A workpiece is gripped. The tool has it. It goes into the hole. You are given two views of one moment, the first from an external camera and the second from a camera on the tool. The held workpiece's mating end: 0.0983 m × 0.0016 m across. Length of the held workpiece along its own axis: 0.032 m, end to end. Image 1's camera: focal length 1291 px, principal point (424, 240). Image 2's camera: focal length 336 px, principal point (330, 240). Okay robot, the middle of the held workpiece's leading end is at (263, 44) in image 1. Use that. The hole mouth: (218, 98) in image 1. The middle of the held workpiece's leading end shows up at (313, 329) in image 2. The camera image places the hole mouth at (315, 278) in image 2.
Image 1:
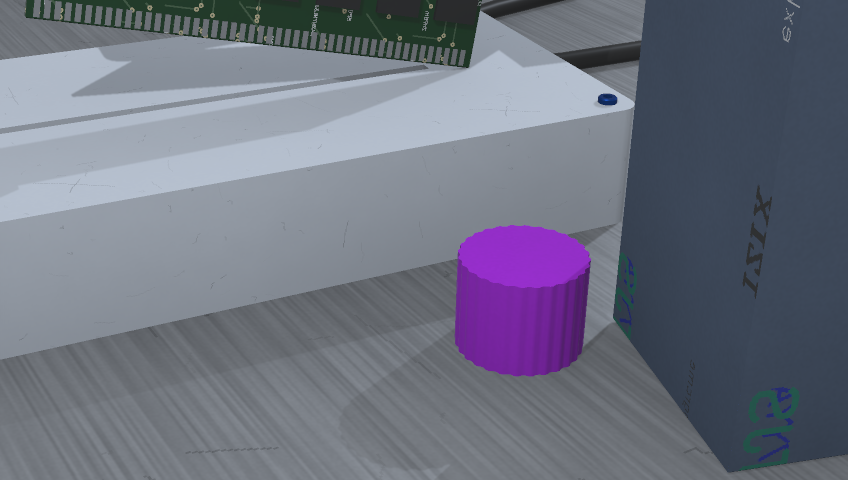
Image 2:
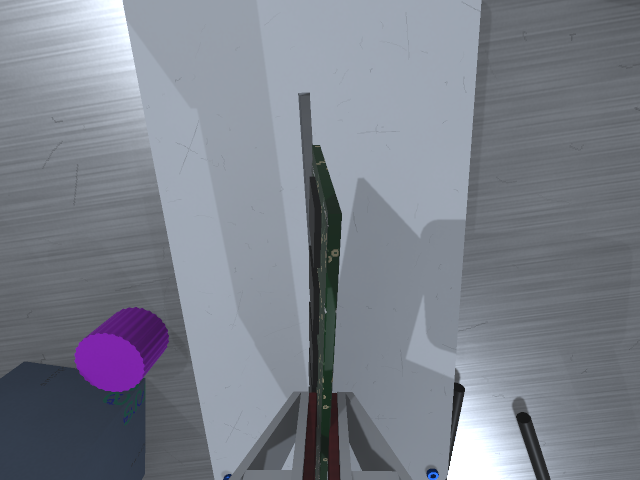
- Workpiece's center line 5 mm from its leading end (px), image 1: (266, 21)
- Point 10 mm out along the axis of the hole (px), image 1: (216, 53)
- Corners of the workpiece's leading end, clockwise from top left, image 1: (37, 18), (456, 65), (459, 67), (38, 19)
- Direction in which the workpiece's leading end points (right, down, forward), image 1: [-0.18, 0.94, 0.28]
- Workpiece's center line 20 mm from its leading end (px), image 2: (319, 395)
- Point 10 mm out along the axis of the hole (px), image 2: (313, 293)
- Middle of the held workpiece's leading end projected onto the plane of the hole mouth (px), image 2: (315, 309)
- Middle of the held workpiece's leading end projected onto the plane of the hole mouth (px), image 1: (265, 92)
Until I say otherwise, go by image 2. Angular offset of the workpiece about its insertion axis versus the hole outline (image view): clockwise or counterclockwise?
clockwise
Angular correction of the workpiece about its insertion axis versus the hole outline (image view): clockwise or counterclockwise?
counterclockwise
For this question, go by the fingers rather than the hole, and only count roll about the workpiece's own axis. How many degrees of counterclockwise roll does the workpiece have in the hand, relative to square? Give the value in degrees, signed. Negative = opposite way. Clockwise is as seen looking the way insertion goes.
-1
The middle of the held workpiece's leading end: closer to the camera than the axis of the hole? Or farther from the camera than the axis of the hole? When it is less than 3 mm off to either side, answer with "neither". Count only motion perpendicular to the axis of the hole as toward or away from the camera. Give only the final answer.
Farther
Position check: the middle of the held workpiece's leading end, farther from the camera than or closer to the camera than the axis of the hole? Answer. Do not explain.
Farther
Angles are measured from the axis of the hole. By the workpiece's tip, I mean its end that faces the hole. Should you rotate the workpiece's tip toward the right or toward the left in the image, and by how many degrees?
Toward the right, 8°
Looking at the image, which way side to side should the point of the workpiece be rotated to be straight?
Right
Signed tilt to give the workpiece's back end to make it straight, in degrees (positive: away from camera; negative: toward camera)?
-12°
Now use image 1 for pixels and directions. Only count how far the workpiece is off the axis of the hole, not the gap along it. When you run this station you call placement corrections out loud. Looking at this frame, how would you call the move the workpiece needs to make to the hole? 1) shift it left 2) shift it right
1
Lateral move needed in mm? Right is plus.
-10.0 mm
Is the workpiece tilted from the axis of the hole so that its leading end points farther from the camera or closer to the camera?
Closer
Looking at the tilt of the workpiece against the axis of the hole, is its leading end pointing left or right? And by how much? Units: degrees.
11° left
